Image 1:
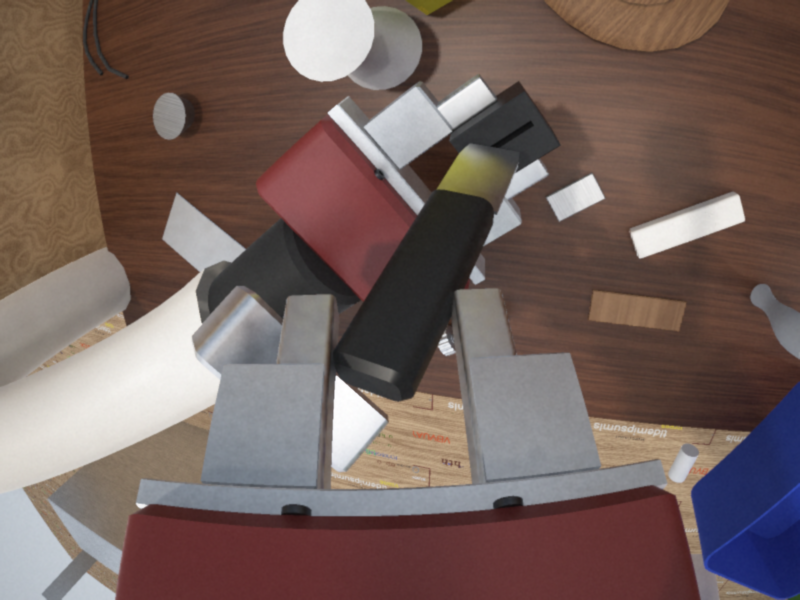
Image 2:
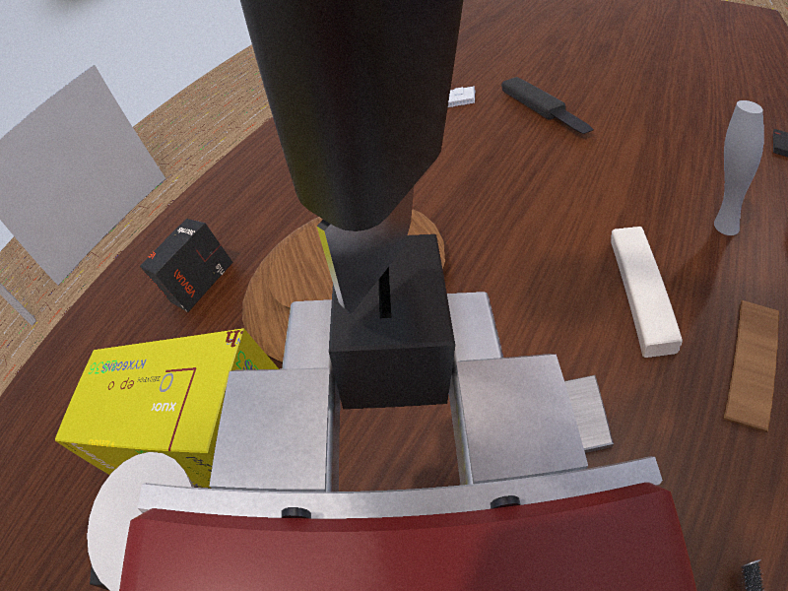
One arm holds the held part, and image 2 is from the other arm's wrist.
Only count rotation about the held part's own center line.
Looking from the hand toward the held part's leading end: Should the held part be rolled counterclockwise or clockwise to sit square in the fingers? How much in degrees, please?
Clockwise, 6°
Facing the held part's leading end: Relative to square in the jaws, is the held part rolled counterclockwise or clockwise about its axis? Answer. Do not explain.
Clockwise
